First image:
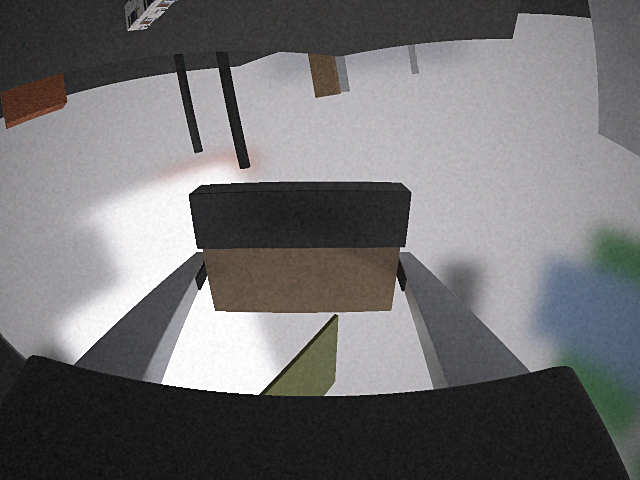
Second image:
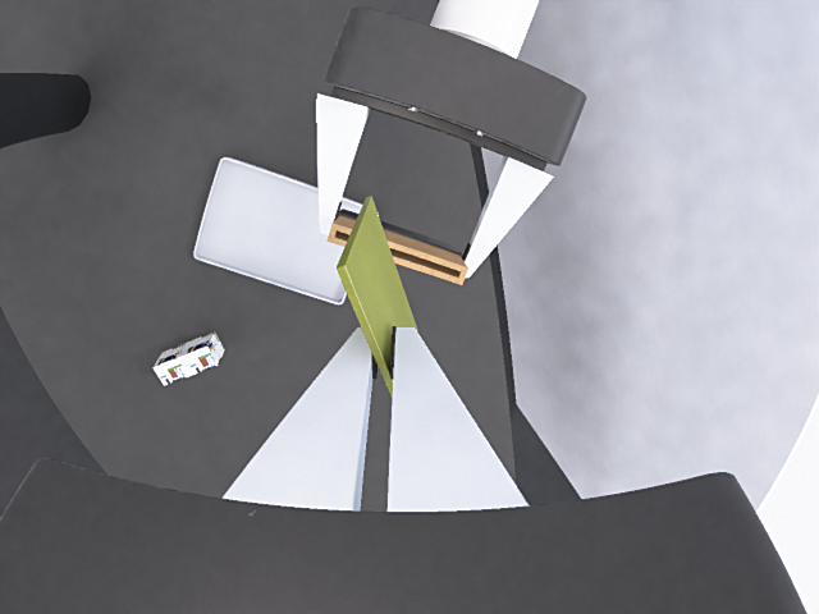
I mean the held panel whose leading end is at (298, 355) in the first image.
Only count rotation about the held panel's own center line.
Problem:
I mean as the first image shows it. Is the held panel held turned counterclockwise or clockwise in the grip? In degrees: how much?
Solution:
clockwise, 17°
